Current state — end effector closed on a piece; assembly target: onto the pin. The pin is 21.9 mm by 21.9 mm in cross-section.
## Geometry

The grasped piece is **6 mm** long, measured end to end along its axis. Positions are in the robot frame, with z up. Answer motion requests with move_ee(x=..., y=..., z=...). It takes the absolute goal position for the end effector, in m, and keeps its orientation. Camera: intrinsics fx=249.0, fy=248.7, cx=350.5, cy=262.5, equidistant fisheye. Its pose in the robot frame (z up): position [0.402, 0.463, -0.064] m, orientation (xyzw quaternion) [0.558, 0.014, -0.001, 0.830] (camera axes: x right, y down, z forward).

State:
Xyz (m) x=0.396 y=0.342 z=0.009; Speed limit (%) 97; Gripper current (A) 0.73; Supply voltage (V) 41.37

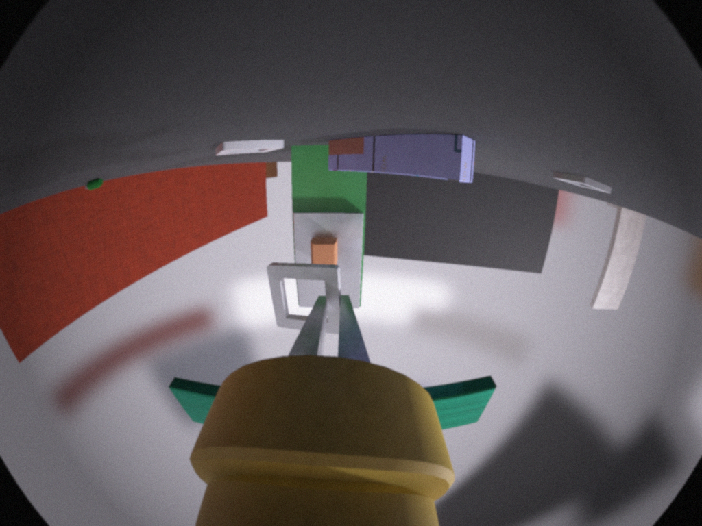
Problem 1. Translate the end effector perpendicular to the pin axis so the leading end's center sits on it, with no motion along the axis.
move_ee(x=0.400, y=0.342, z=0.009)
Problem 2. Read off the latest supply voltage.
41.37 V
